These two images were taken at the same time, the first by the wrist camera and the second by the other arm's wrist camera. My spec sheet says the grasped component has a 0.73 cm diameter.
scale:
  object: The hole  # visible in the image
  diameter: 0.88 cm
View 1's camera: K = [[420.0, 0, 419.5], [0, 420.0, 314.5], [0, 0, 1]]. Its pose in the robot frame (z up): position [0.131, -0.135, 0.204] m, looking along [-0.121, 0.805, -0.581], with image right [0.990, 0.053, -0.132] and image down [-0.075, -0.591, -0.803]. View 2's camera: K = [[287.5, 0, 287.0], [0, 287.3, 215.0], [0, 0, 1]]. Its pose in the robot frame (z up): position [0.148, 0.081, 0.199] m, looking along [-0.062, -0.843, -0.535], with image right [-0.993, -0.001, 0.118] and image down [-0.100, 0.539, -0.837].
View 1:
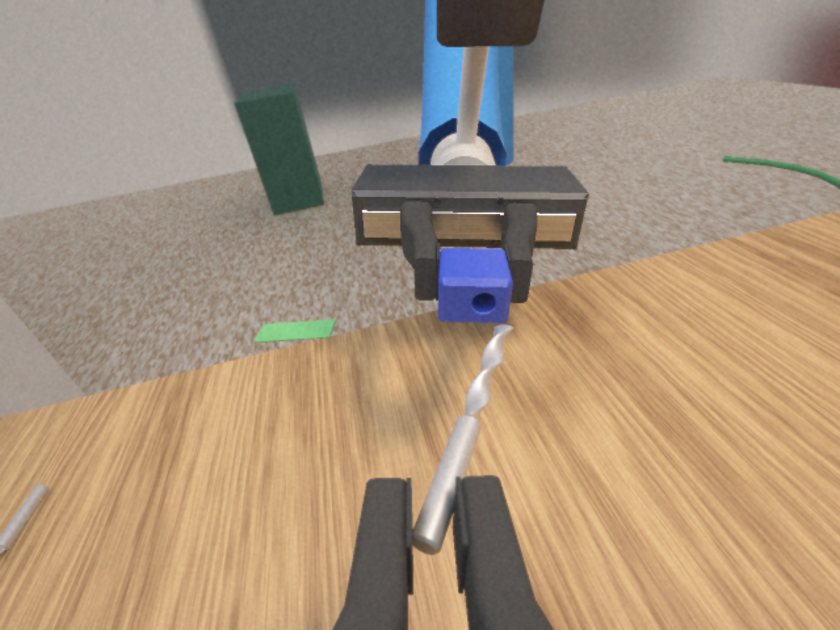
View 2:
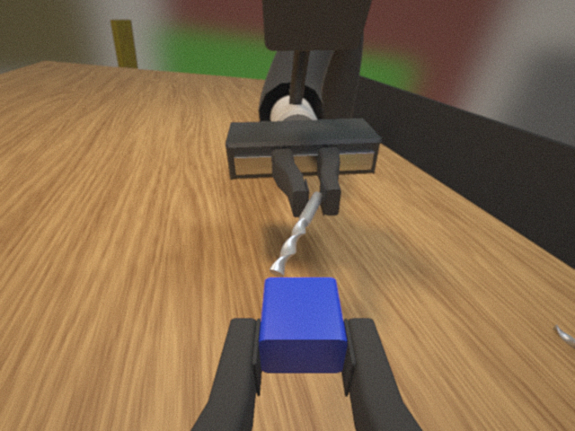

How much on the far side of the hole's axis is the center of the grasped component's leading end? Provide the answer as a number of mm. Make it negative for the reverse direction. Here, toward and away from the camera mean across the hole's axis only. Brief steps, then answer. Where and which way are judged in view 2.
View 2: leading end at (276, 273), hole at (291, 290)
View 1: leading end at (503, 328), hole at (483, 303)
Let g be the gap along the axis, d the offset away from view 2's camera, and s the offset to the right in view 2
s ≈ -6.5 mm
In view 2 it looks 7.4 mm out along the axis: 0.76 g - 0.65 d - 0.02 s = 7.4
In view 1 it looks 9.7 mm out along the axis: 0.54 g + 0.83 d - 0.13 s = 9.7
Solving: g = 12.0 mm, d = 2.9 mm
Final answer: 2.9
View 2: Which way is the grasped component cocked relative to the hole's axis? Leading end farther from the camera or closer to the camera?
closer
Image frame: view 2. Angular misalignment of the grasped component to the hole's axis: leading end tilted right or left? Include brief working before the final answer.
Leading end at (276, 273)
50 mm back along its center line: (305, 218)
If it were straight, that would be at (279, 211)
The difference has a component of 26.4 px right
At about 1.69 px/mm, that's 26.4 / 1.69 = 15.6 mm
Its tail end leans asin(15.6 / 50) = 18° that way, so its leading end points left
Final answer: left
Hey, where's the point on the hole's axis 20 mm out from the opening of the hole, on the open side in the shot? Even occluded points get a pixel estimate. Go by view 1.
(487, 335)
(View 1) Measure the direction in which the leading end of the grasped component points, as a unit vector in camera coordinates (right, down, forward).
[0.36, -0.58, 0.73]
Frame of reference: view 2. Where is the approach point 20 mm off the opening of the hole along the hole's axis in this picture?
(291, 256)
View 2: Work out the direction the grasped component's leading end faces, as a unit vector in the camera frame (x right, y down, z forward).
[-0.32, 0.49, -0.82]
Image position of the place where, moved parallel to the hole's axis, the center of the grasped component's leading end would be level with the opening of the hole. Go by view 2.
(275, 294)
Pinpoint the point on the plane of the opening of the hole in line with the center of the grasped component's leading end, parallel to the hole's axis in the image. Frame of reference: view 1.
(500, 310)
